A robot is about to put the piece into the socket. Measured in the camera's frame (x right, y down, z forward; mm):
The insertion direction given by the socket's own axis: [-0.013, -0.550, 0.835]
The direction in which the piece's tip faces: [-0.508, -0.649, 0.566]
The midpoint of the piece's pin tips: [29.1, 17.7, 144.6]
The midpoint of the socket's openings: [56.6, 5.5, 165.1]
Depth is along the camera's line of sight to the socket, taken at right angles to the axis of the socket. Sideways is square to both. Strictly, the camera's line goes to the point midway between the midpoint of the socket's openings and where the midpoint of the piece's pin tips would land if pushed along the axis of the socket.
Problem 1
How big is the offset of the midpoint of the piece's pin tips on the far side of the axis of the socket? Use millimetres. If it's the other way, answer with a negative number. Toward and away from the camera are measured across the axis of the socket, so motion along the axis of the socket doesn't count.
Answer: -12.8

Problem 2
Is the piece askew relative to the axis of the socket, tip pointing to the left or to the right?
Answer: left

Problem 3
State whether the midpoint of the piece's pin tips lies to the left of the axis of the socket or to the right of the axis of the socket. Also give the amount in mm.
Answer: left, 24.8 mm

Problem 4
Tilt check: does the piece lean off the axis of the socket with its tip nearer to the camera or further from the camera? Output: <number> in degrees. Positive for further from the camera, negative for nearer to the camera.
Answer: -27
